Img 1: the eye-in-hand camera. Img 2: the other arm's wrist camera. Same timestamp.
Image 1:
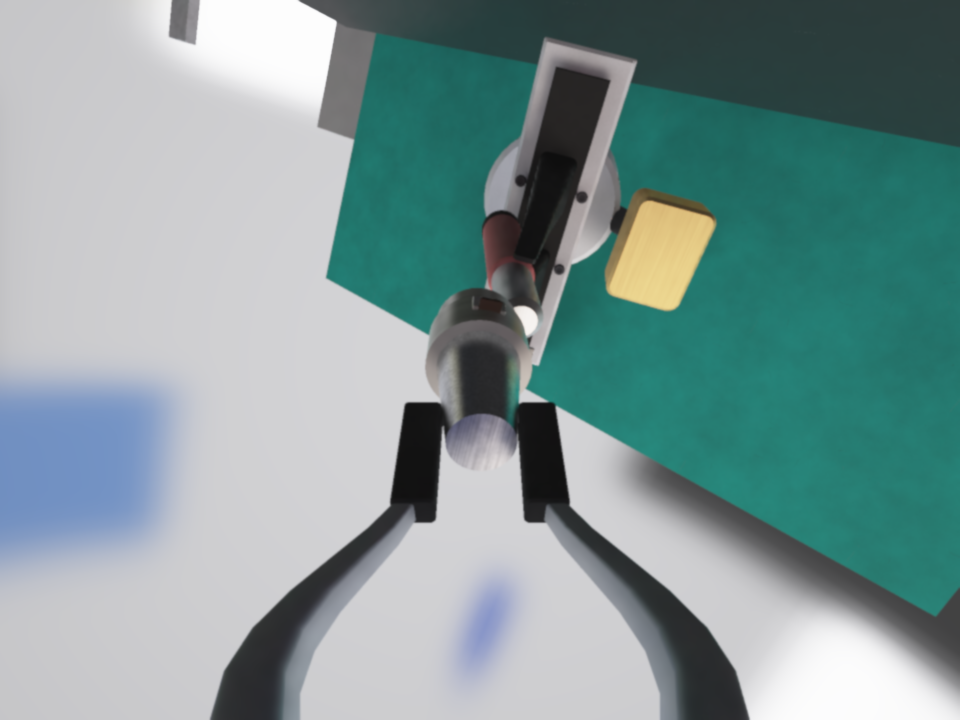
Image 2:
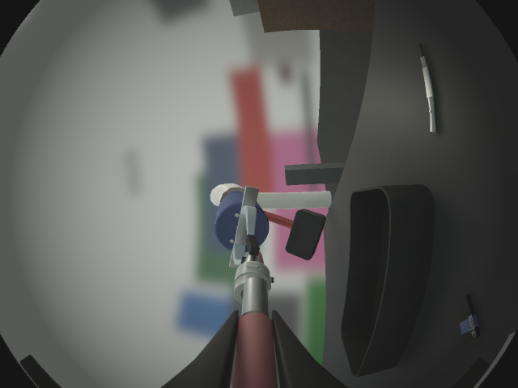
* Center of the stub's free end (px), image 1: (520, 321)
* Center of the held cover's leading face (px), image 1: (477, 325)
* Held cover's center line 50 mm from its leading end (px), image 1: (481, 437)
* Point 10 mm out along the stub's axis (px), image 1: (524, 339)
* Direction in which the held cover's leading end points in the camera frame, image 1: [-0.02, -0.49, 0.87]
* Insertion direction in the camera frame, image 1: [-0.03, -0.53, 0.85]
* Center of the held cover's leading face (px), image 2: (251, 295)
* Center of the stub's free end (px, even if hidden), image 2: (255, 283)
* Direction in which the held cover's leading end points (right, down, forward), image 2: [-0.03, 0.19, -0.98]
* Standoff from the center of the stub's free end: 2.0 mm
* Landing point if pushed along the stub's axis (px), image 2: (251, 297)
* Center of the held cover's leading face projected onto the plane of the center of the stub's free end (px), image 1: (476, 322)
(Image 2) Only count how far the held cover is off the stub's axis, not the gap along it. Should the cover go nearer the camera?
Yes
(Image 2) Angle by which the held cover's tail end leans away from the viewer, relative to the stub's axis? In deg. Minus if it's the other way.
1.0
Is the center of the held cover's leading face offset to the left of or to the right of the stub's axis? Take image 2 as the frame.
Left
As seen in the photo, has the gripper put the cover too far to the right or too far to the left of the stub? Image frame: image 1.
It has put it too far to the left.
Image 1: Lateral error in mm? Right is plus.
-12.2 mm
